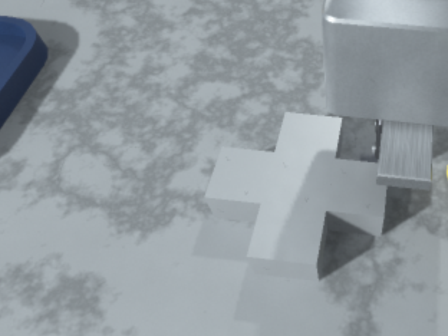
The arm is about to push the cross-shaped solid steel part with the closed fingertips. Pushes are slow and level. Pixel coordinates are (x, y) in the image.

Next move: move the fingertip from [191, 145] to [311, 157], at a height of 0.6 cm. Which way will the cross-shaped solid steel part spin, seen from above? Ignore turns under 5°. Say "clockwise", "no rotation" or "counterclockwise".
clockwise

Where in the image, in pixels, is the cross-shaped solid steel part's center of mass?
[300, 191]
